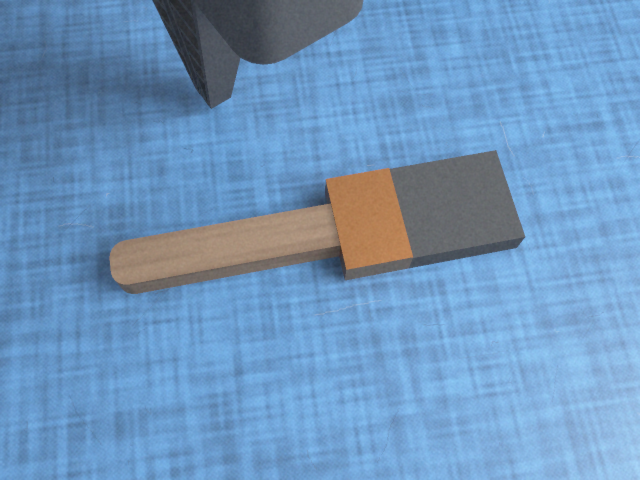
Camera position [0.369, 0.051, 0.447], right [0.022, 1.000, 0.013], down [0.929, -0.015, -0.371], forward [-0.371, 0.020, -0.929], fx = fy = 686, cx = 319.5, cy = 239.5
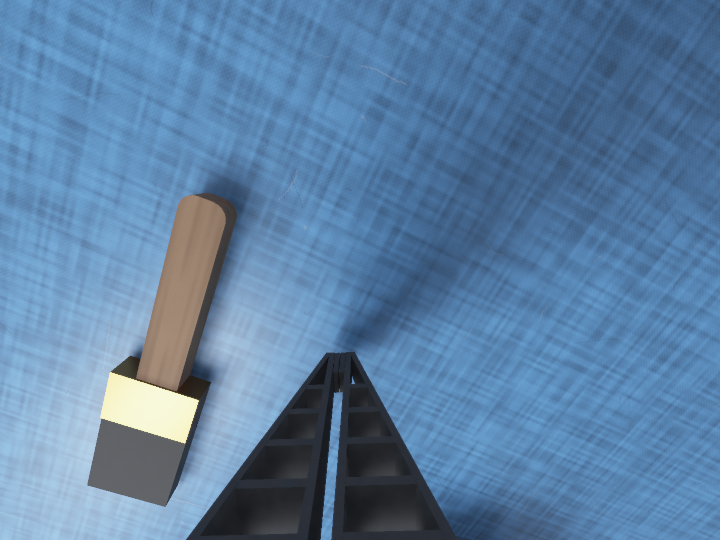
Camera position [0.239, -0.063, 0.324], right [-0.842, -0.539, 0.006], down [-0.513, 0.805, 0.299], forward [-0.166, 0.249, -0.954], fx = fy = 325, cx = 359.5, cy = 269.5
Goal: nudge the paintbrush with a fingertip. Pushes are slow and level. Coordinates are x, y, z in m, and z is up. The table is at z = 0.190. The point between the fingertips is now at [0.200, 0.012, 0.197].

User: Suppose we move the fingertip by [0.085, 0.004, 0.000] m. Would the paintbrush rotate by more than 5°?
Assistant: Yes

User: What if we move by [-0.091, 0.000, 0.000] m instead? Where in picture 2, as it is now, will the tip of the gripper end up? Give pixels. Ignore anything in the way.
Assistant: [496, 447]

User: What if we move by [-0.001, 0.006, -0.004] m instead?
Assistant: [336, 367]

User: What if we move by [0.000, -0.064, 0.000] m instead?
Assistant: [424, 244]
